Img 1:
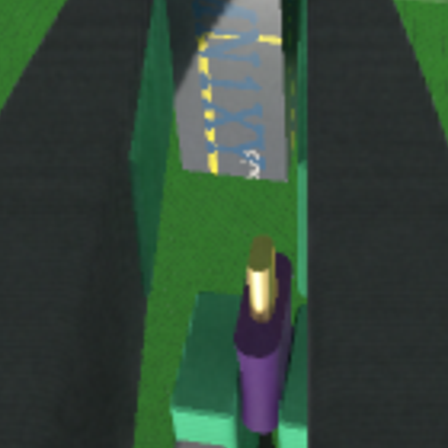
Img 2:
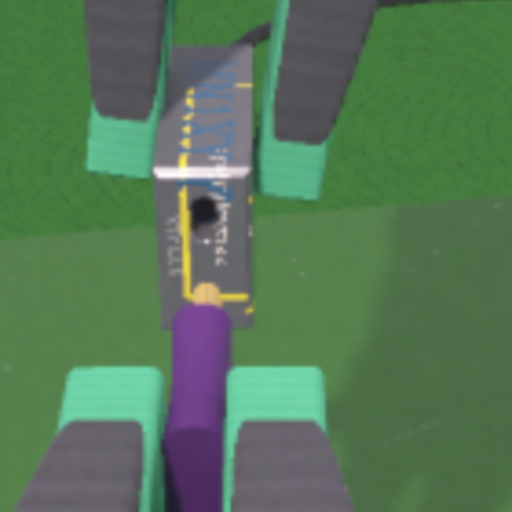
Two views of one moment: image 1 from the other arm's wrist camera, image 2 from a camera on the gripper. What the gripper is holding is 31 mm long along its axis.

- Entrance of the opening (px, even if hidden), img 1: (247, 130)
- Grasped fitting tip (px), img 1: (260, 253)
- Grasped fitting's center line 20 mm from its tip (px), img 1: (266, 336)
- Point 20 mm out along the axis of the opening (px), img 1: (254, 229)
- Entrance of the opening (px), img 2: (204, 220)
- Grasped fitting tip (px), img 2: (207, 303)
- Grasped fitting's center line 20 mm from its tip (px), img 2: (200, 415)
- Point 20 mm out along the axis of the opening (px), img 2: (198, 310)
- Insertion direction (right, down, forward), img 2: [0.00, -0.55, 0.83]
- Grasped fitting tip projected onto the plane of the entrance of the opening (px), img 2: (213, 205)
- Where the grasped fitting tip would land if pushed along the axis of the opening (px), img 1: (254, 146)

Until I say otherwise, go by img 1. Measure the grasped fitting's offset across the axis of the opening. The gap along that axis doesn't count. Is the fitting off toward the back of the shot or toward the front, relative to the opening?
Toward the front

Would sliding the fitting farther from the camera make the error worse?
No

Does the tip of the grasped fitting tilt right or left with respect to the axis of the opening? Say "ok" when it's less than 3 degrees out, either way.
ok

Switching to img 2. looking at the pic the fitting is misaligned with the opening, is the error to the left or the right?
to the right

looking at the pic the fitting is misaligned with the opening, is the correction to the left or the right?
to the left
